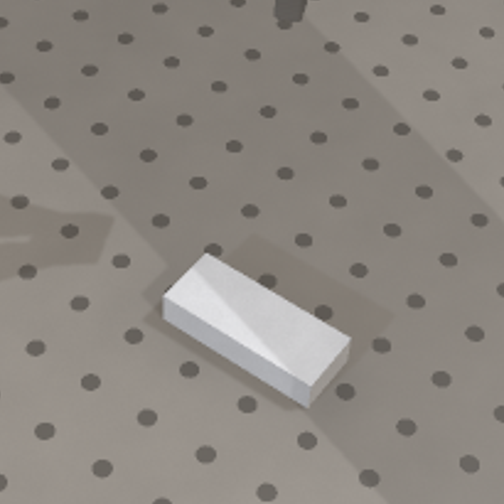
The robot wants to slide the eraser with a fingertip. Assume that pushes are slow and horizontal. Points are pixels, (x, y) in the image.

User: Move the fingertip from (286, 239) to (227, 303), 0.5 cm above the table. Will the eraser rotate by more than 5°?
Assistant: Yes.
